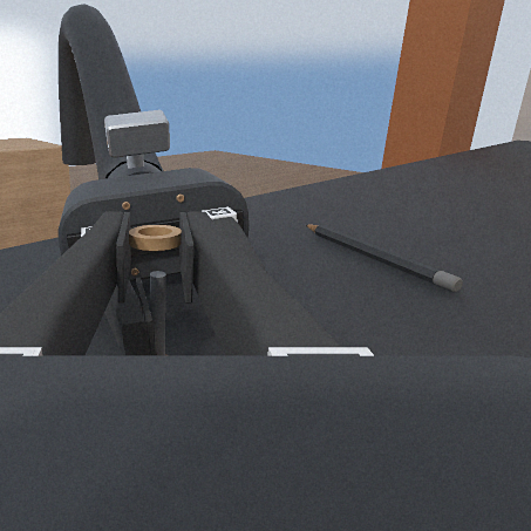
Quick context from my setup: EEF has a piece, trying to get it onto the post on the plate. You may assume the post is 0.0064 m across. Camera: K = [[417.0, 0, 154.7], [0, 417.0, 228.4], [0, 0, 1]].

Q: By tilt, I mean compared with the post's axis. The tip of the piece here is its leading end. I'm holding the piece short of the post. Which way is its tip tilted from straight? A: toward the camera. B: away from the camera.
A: A

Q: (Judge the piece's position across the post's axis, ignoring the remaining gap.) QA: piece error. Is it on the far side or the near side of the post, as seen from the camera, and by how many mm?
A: Near side, 3 mm

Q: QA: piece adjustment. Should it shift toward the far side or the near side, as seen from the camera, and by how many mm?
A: Far side, 3 mm

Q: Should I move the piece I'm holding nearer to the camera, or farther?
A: I should move it farther.

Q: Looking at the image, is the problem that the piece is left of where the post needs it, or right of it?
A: It's left of it.
